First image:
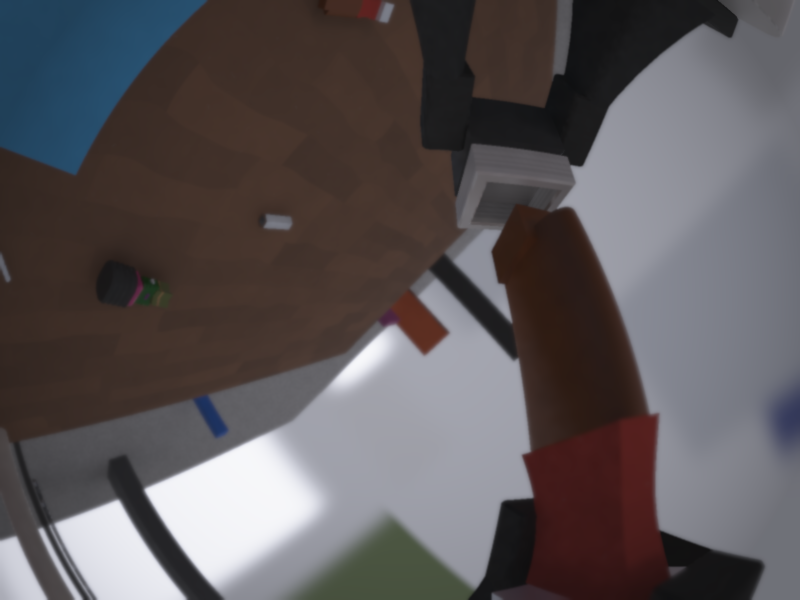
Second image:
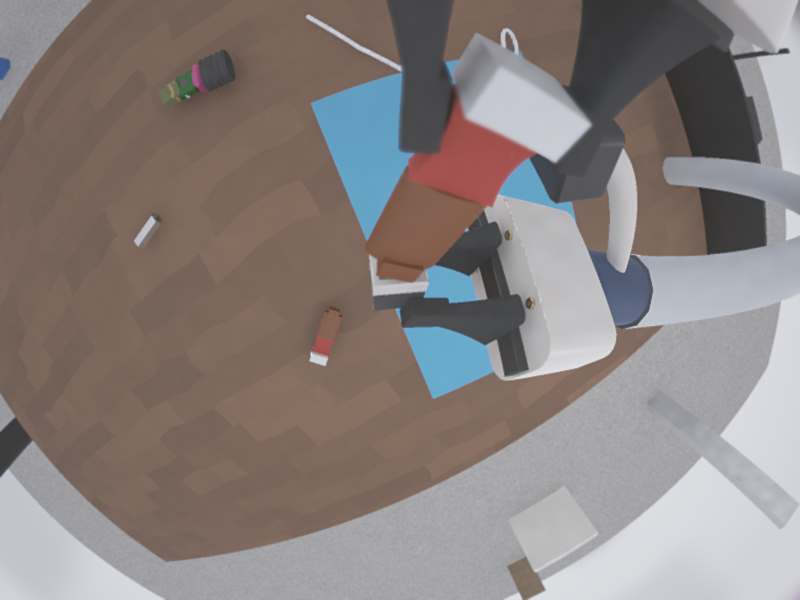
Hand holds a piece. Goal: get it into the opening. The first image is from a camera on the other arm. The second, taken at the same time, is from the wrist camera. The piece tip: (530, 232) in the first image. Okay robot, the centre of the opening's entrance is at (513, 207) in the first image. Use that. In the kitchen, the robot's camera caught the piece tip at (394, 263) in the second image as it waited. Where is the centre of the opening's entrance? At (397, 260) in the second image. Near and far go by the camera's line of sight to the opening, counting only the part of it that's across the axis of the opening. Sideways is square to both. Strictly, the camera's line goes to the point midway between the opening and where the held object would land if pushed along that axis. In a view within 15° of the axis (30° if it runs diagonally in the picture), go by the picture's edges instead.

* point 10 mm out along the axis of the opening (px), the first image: (520, 252)
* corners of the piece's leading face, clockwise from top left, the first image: (515, 203), (569, 216), (542, 256), (492, 248)
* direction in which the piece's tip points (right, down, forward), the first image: [0.01, -0.83, 0.56]
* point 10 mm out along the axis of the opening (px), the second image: (400, 245)
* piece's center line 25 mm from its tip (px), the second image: (425, 219)
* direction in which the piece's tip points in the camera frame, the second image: [-0.36, 0.41, 0.83]
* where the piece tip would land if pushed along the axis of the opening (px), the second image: (393, 270)
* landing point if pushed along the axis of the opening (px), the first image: (527, 214)
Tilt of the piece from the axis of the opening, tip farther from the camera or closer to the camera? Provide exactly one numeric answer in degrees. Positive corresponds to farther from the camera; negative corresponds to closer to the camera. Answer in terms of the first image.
16
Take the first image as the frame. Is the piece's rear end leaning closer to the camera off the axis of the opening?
yes
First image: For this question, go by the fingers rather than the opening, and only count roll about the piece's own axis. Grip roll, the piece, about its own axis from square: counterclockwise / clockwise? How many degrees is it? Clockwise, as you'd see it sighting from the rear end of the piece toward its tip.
0°
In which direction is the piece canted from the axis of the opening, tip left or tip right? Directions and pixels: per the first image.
left
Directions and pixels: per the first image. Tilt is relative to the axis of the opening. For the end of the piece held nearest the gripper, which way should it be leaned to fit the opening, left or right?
left
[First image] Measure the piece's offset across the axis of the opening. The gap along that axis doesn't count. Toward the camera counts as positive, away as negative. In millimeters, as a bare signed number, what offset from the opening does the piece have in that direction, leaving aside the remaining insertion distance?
-3.4
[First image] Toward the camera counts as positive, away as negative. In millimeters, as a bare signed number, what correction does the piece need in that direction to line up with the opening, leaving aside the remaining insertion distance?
3.4
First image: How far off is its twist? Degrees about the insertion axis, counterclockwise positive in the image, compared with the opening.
-8
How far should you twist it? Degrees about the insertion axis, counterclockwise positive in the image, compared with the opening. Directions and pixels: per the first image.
+8
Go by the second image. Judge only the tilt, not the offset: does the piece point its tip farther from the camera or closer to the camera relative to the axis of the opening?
closer
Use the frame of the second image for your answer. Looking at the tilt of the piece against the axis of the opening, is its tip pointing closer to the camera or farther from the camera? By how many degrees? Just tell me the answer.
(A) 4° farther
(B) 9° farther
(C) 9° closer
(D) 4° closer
D
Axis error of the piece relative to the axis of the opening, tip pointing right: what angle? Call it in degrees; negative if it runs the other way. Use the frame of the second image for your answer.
-17
